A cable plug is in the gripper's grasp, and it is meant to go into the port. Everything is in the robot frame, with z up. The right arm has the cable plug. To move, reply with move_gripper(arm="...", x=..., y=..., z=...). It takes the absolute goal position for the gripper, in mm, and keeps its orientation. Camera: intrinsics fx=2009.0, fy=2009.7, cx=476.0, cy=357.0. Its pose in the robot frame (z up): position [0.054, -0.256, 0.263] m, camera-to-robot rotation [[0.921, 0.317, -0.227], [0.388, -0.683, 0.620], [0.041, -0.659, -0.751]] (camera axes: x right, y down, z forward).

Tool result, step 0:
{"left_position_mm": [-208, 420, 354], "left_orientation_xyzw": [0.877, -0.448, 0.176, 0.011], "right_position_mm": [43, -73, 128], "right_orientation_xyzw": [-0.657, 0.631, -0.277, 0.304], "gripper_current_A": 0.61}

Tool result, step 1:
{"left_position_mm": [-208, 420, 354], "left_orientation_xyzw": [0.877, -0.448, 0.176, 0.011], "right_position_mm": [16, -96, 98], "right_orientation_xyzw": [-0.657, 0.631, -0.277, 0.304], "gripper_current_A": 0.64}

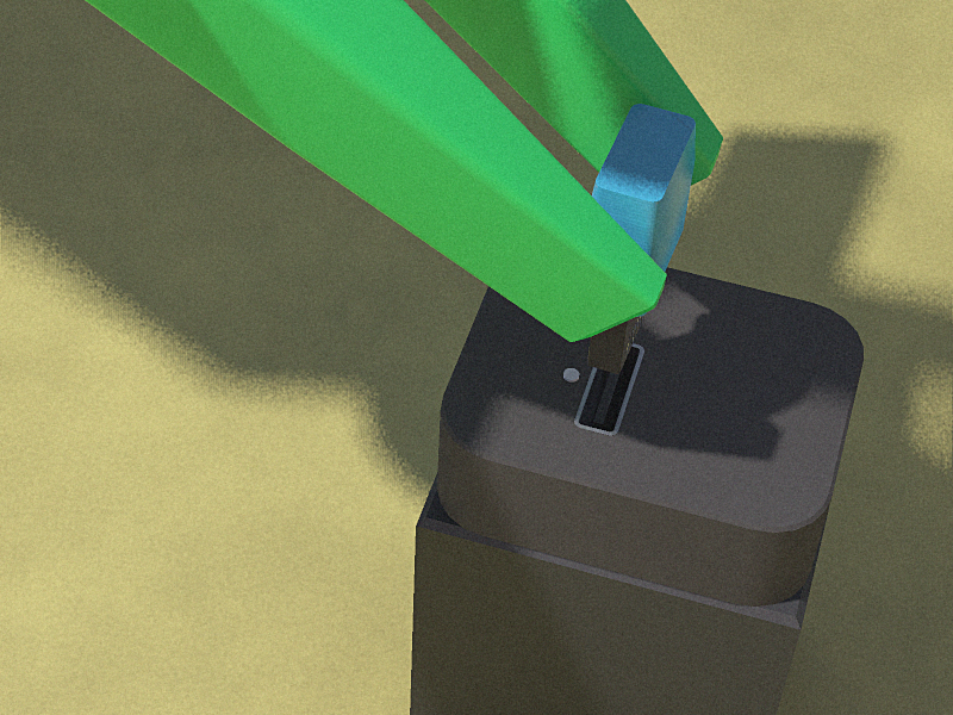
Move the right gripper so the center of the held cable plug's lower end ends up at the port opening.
move_gripper(arm="right", x=15, y=-95, z=86)

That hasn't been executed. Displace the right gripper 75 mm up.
move_gripper(arm="right", x=16, y=-96, z=173)

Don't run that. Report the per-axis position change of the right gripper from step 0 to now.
[-27, -23, -30]

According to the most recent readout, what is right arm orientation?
[-0.657, 0.631, -0.277, 0.304]
